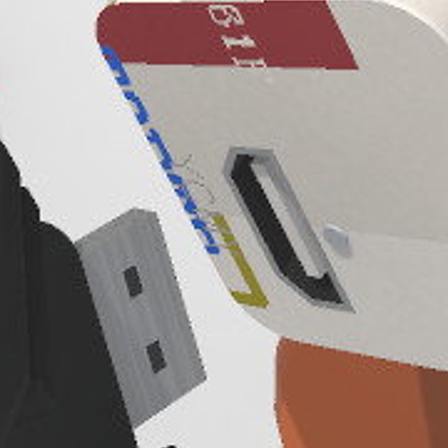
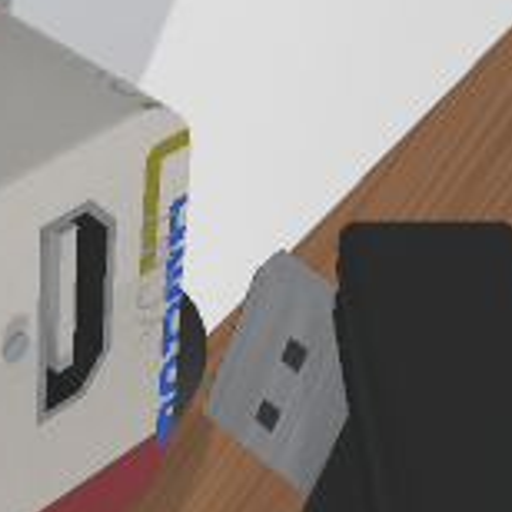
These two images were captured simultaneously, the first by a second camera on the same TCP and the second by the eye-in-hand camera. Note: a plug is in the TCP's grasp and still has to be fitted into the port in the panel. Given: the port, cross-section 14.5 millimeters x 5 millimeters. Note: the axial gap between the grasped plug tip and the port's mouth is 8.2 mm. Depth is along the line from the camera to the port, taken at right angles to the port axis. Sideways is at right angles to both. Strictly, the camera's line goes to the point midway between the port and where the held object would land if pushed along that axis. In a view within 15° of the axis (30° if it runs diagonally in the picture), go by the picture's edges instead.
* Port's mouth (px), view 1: [281, 227]
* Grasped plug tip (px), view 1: [164, 289]
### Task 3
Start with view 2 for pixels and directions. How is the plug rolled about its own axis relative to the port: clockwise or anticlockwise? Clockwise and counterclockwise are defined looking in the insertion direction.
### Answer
Anticlockwise
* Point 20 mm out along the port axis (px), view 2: [323, 480]
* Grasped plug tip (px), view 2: [247, 322]
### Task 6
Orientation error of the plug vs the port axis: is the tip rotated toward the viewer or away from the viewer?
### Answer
Toward
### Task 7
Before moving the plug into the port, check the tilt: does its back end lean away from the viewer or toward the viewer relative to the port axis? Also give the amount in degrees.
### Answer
Away, 15.5°
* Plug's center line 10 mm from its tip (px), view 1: [72, 347]
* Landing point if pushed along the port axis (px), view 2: [151, 259]
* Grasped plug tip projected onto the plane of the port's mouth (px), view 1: [217, 221]
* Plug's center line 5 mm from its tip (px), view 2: [311, 372]
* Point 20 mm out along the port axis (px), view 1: [145, 411]
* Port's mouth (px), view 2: [76, 307]
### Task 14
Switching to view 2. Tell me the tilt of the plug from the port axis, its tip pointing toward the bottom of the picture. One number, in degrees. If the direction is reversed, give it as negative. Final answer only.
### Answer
-4.2
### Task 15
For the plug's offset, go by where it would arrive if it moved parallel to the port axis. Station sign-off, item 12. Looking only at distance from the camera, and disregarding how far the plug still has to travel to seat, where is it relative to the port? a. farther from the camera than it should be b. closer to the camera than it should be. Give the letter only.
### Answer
a
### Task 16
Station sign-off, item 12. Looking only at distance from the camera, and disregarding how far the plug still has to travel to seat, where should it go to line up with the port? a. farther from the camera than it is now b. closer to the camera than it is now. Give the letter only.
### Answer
b
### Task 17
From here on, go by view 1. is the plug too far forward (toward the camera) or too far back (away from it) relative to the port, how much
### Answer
too far back, 5 mm
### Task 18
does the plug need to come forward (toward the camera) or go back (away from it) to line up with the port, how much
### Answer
forward, 5 mm
